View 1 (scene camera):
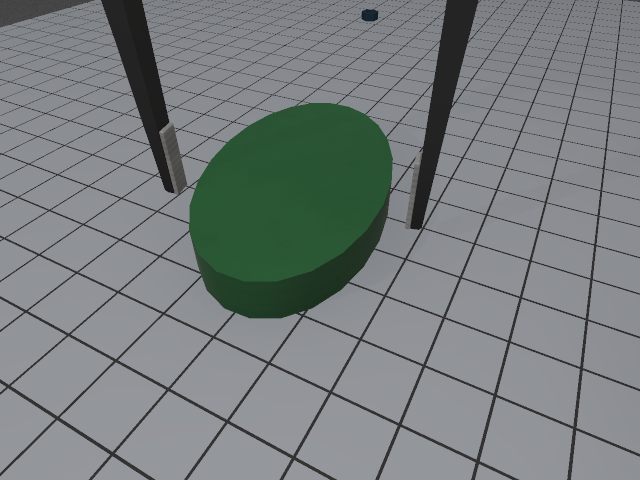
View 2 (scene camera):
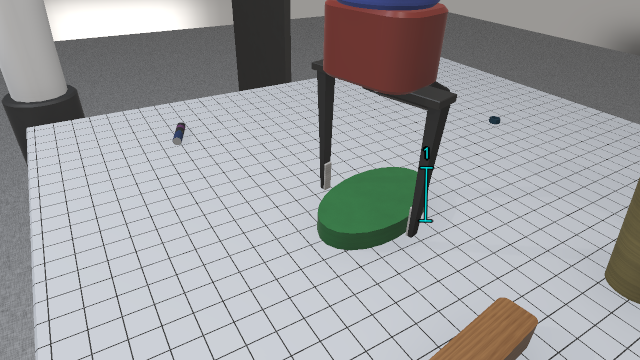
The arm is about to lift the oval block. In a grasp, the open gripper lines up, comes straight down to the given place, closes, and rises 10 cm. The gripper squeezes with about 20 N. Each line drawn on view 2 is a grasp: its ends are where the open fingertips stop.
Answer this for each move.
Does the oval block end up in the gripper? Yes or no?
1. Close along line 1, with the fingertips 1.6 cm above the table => No
